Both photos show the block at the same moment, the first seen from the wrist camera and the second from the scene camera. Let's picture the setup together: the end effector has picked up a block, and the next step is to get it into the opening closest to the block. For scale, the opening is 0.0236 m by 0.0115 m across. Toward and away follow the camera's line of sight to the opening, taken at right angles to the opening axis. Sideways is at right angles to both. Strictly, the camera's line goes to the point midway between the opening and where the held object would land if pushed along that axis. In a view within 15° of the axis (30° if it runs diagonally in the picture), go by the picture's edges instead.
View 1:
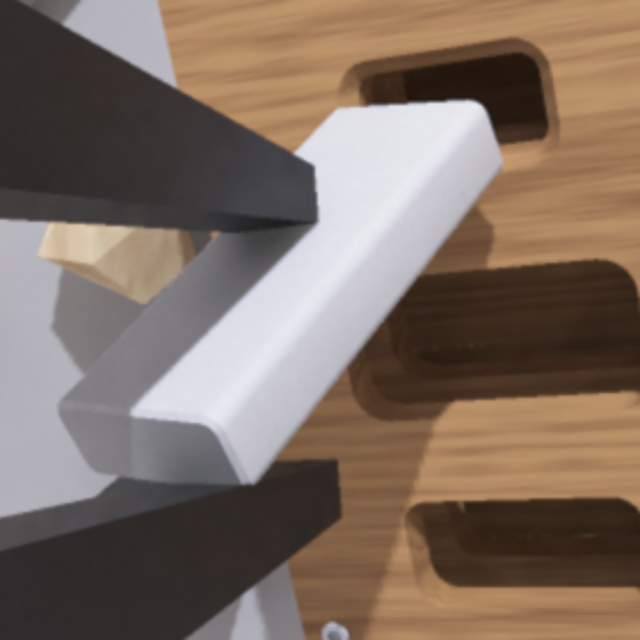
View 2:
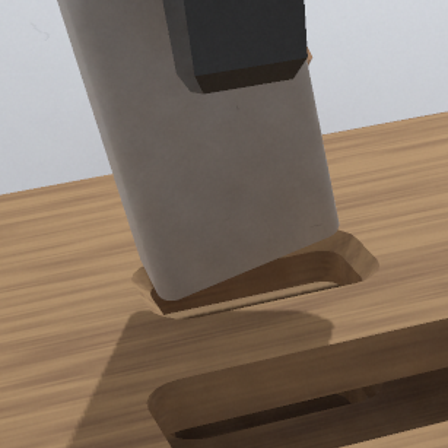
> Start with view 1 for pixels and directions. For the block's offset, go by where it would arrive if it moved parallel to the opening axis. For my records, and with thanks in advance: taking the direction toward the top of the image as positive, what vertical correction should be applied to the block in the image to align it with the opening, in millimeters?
+1 mm

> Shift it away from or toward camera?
Toward

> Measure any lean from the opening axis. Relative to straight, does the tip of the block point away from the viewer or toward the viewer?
toward

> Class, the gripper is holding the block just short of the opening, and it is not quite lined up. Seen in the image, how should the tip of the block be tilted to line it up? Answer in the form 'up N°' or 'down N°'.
down 12°

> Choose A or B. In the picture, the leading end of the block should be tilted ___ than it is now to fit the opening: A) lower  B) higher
A

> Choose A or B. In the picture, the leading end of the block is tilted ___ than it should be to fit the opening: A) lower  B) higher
B
